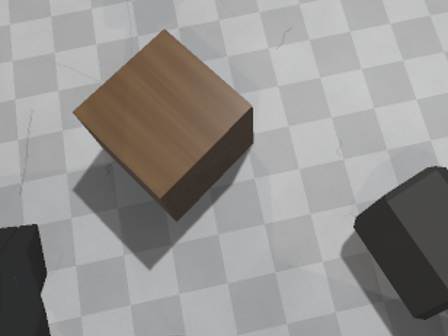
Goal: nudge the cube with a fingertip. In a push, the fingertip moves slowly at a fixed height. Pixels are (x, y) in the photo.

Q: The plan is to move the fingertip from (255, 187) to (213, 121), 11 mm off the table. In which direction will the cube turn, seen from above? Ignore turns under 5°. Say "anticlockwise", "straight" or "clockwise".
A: anticlockwise
